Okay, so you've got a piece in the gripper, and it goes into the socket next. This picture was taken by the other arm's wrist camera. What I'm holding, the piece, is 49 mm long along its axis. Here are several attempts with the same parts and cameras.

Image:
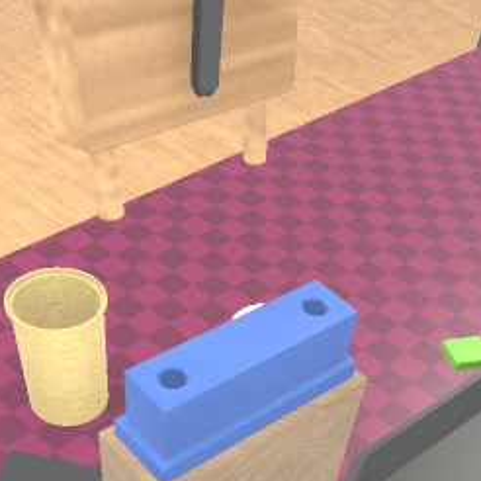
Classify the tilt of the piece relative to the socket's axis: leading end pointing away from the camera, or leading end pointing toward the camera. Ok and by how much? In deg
toward, 9 deg

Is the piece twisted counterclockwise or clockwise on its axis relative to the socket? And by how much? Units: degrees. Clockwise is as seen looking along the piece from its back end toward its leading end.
counterclockwise, 6 deg

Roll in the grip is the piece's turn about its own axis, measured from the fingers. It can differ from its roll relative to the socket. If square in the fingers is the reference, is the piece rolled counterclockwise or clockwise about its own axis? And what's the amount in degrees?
counterclockwise, 24 deg

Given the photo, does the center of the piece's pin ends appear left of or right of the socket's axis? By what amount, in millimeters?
left, 14.6 mm

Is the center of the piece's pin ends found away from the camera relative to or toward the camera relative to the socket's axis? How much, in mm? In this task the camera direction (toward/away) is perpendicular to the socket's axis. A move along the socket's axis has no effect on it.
away, 17.3 mm

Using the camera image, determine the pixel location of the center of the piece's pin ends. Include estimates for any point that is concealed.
(188, 187)

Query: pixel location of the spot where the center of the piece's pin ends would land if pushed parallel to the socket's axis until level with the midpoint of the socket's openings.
(184, 282)

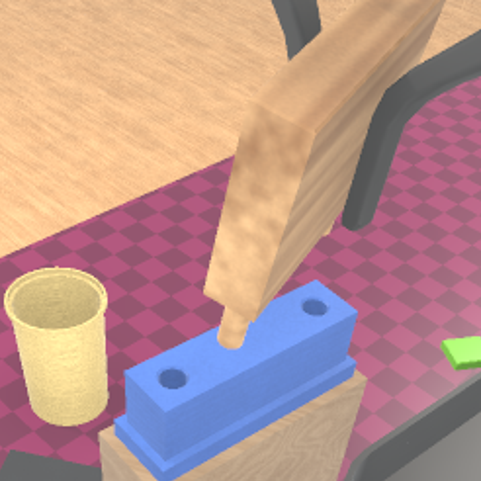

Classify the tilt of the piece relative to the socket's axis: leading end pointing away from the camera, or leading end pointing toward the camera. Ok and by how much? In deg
away, 7 deg

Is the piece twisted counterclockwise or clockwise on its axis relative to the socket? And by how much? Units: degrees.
counterclockwise, 22 deg

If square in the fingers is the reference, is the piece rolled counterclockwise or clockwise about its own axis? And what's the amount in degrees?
counterclockwise, 22 deg

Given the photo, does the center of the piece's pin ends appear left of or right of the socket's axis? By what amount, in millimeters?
right, 4.3 mm

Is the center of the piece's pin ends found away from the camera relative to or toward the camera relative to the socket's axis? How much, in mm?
away, 3.5 mm

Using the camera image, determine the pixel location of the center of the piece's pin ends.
(277, 281)

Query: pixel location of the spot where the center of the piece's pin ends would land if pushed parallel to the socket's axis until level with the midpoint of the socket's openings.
(269, 331)

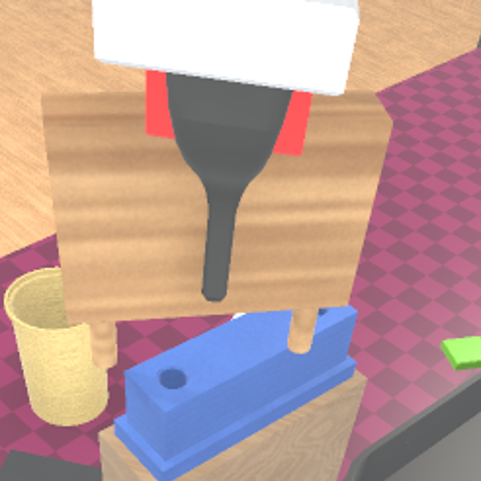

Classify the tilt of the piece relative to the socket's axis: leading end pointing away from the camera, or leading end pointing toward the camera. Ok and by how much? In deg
0 deg

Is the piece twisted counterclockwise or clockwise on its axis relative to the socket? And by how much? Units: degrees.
clockwise, 28 deg

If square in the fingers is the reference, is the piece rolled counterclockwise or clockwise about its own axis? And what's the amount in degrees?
counterclockwise, 15 deg

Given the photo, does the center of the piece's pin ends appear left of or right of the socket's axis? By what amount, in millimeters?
left, 8.7 mm

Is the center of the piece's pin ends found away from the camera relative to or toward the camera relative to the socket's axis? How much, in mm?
toward, 8.6 mm

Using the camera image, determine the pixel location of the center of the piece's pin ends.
(204, 354)

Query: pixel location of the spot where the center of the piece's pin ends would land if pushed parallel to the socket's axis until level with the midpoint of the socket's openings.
(203, 363)

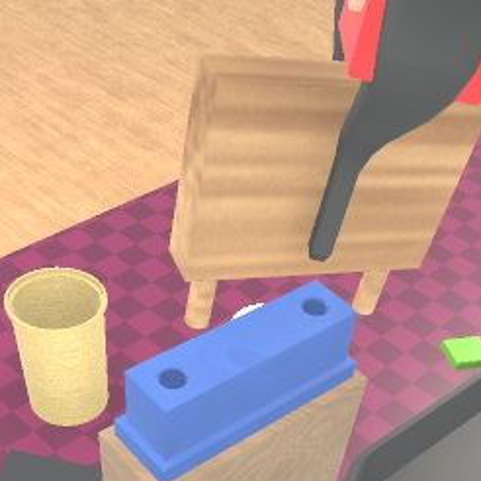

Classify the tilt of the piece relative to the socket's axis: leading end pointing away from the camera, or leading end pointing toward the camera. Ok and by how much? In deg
toward, 3 deg

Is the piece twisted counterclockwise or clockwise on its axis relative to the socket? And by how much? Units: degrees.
clockwise, 19 deg

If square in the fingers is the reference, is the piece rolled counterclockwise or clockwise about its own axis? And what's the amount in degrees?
counterclockwise, 22 deg

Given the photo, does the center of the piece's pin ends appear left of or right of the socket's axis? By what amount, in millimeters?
right, 6.6 mm

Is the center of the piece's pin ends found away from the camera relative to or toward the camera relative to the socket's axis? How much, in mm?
away, 5.8 mm

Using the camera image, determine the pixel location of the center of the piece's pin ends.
(282, 316)

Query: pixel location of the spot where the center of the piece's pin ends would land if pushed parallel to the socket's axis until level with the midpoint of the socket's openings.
(281, 326)

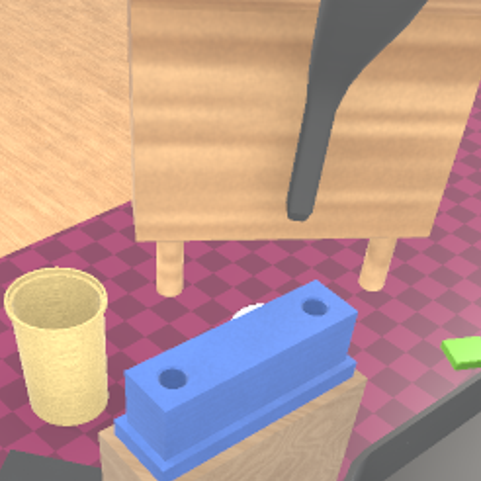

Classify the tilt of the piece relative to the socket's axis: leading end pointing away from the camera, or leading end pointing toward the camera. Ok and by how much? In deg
0 deg

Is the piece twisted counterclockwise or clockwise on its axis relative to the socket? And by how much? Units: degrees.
clockwise, 31 deg

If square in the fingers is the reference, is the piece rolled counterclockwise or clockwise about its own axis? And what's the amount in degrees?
counterclockwise, 9 deg

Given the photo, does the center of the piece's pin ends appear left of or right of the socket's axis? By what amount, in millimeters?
right, 3.4 mm

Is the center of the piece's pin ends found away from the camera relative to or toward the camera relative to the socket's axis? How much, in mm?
toward, 3.0 mm

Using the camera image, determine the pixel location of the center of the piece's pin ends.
(272, 288)

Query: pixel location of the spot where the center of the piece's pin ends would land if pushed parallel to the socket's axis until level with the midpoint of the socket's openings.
(262, 351)

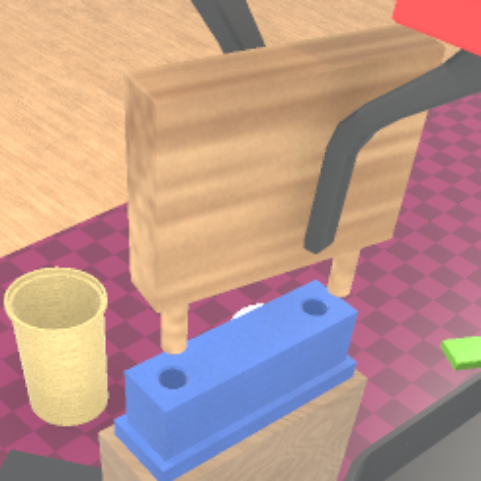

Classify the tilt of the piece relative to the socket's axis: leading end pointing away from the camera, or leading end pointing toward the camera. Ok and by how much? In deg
0 deg

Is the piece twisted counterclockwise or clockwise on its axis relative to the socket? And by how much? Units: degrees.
clockwise, 8 deg

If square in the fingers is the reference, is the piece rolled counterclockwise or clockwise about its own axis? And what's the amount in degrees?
clockwise, 20 deg

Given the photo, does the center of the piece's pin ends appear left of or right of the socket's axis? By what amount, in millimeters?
right, 1.9 mm

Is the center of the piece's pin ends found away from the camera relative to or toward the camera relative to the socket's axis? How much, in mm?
toward, 2.1 mm

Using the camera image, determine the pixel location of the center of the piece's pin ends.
(260, 318)

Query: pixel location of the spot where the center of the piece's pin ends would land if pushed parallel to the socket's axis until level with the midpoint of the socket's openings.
(256, 347)

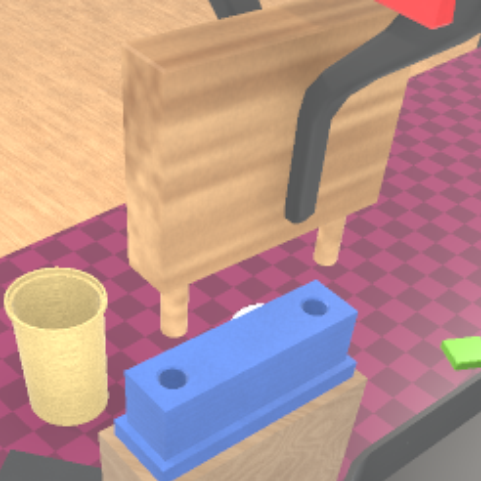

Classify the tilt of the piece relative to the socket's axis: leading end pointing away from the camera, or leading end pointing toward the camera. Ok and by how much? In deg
0 deg

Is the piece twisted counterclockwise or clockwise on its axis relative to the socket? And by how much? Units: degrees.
0 deg

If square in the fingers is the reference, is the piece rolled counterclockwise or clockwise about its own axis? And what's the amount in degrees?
0 deg

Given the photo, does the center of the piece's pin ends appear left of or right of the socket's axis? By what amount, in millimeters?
0.0 mm

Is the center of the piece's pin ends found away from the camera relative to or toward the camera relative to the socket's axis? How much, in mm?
0.0 mm

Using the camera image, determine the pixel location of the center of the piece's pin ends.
(253, 294)

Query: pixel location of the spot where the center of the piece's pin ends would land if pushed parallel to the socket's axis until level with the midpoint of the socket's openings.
(248, 339)

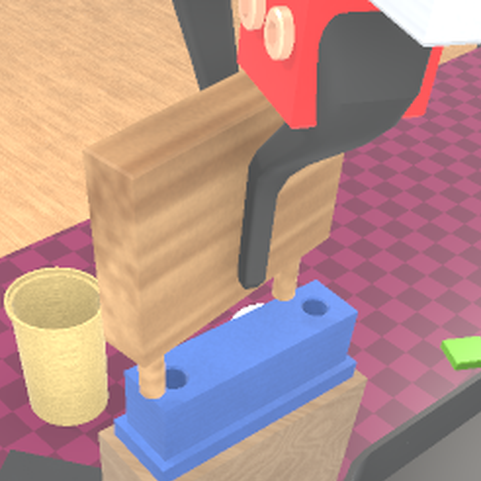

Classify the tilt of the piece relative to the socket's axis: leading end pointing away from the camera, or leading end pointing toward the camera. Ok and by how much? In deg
away, 2 deg

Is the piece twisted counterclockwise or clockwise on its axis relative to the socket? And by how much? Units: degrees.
counterclockwise, 9 deg

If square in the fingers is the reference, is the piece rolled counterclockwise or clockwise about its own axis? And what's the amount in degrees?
counterclockwise, 28 deg

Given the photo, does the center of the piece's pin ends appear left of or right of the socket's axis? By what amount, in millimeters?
left, 5.3 mm

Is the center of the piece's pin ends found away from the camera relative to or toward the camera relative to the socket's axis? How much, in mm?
toward, 4.9 mm

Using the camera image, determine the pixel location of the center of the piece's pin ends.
(221, 340)

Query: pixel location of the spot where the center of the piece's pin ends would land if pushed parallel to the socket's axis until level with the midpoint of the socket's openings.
(220, 352)
